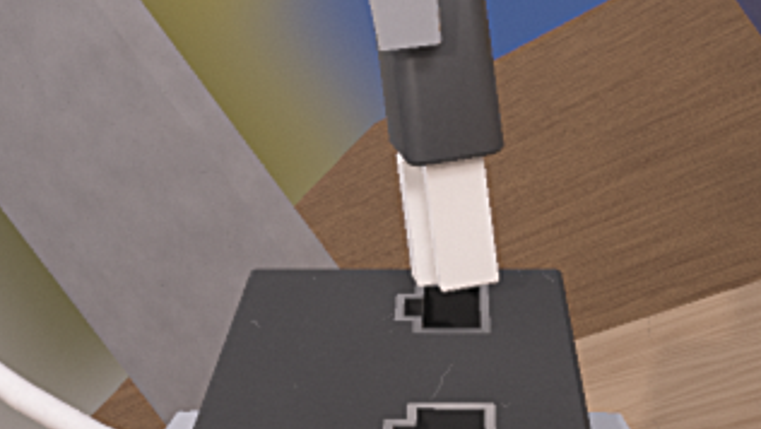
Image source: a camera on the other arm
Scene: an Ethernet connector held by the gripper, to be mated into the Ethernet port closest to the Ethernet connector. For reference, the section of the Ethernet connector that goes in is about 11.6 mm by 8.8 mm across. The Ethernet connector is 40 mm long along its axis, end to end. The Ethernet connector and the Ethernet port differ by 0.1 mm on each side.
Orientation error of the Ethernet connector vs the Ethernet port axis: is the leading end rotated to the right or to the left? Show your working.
Leading end at [461, 274]
20 mm back along its center line: [439, 105]
If it were straight, that would be at [460, 109]
The difference has a component of 20.8 px to the left
At about 8.62 px/mm, that's 20.8 / 8.62 = 2.4 mm
Its rear end leans asin(2.4 / 20) = 7° that way, so its leading end points to the right
Answer: right
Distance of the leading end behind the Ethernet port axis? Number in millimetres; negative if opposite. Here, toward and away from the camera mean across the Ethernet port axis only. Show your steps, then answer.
Leading end at [461, 274], Ethernet port at [451, 307]
Gap along the axis ≈ 3.4 mm
Pushed straight in, it lands at [461, 301]
Its miss has a component of 5.6 px away from the viewer
Scale that way ≈ 3.65 px/mm
Offset = 5.6 / 3.65 = 1.5 mm
Answer: 1.5
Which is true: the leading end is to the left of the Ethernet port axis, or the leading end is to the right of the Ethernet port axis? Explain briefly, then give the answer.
Leading end at [461, 274], Ethernet port at [451, 307]
Gap along the axis ≈ 3.4 mm
Pushed straight in, it lands at [461, 301]
Its miss has a component of 10.2 px to the right
Scale that way ≈ 8.53 px/mm
Offset = 10.2 / 8.53 = 1.2 mm
Answer: right
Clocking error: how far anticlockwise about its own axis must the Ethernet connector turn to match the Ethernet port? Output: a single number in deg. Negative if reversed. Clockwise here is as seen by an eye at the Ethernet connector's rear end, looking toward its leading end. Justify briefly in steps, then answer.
Across its leading end, its midline runs from [424, 280] to [498, 268]
Matched to the Ethernet port, that would run from [424, 278] to [498, 270]
So it's rolled about 11° anticlockwise
Answer: -11
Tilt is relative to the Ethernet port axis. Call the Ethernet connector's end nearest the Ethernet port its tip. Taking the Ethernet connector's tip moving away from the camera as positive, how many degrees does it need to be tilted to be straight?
7°
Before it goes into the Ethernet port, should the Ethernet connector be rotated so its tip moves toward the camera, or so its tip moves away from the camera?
It should be rotated so its tip moves away from the camera.
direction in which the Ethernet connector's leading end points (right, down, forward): [0.13, 0.99, 0.02]
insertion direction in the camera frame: [0.01, 0.99, 0.15]
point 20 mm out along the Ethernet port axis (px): [450, 141]
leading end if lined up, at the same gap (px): [451, 279]
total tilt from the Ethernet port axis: 10 degrees
